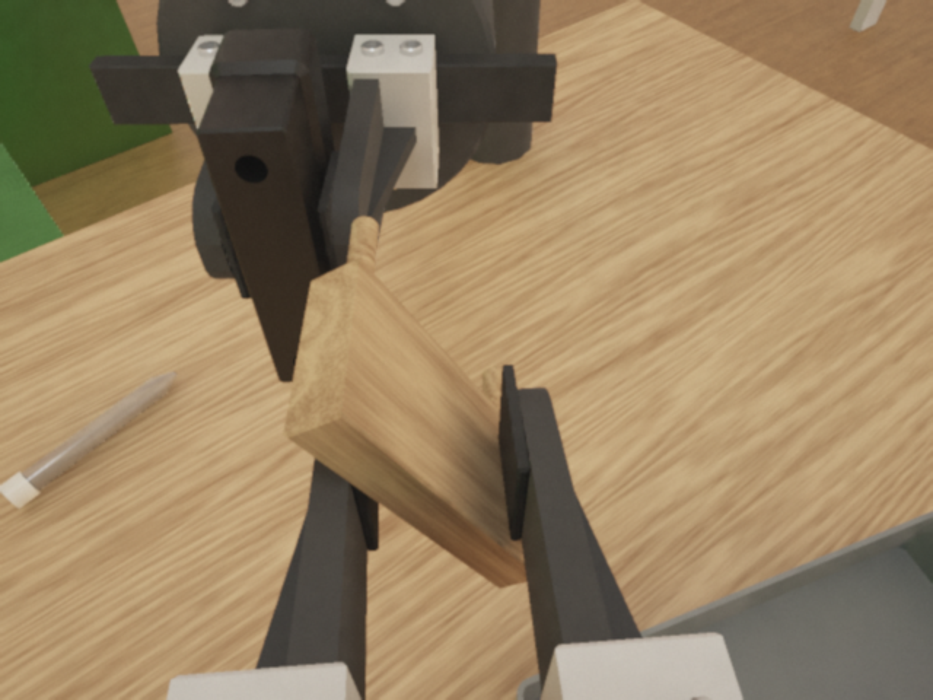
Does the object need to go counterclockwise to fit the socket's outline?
No
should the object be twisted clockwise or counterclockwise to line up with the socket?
clockwise
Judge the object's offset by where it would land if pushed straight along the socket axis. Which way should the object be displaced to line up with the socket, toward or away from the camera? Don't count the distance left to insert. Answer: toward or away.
toward
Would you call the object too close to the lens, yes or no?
No
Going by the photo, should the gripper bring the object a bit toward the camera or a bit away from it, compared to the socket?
A bit toward the camera, 4 mm.
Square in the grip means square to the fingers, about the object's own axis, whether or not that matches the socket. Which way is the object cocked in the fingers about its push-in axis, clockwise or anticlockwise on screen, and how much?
anticlockwise, 29°
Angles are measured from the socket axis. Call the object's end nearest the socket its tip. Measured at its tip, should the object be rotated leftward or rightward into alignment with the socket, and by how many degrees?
Leftward, 2°
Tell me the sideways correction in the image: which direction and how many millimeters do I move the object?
Left, 26 mm
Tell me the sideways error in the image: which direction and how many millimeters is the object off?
Right, 26 mm
